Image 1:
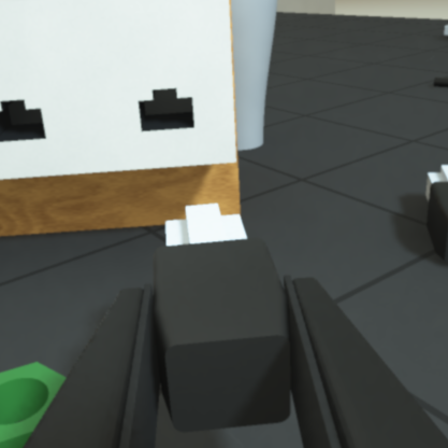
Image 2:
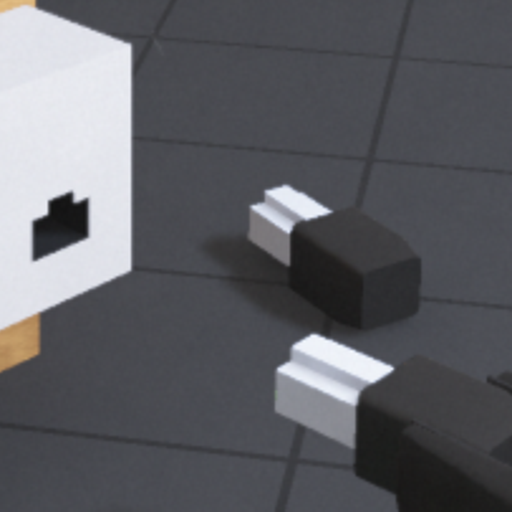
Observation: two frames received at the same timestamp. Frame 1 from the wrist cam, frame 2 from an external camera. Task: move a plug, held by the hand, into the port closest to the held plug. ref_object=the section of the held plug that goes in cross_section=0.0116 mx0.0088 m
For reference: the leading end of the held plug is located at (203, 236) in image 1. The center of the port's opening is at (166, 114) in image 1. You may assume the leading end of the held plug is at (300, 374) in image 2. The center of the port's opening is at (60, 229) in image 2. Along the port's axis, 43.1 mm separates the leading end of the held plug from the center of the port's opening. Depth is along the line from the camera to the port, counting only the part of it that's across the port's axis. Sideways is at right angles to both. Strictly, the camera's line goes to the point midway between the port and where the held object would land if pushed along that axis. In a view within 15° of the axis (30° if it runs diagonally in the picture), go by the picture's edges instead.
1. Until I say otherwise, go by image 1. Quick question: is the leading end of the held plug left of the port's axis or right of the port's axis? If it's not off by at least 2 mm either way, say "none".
Right

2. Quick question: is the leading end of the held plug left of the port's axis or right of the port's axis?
Right

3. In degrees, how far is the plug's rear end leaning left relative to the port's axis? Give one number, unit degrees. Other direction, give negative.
-3

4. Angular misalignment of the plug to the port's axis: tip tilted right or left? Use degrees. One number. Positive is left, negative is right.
3

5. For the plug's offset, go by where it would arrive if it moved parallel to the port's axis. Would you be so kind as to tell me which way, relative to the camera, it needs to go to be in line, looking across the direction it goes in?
Toward the camera

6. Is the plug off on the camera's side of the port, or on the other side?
the other side

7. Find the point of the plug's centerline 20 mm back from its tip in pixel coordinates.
(215, 304)

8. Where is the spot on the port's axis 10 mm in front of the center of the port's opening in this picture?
(165, 126)

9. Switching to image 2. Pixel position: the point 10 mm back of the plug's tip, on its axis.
(356, 400)

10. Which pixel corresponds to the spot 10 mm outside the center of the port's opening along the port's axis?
(106, 251)

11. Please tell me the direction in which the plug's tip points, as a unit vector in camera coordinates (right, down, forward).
[-0.73, -0.21, 0.65]

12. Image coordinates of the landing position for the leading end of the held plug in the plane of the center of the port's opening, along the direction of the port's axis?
(91, 271)

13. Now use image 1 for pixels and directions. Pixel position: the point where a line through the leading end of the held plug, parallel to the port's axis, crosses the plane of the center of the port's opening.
(198, 152)

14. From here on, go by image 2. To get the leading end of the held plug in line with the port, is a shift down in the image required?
No

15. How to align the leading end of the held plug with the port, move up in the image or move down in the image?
Up

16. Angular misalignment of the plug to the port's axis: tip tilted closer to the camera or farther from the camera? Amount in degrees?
2° closer

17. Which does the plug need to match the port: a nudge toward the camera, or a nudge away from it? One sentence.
It needs a nudge toward the camera.

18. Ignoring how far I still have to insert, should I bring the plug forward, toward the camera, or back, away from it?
I should bring it forward.
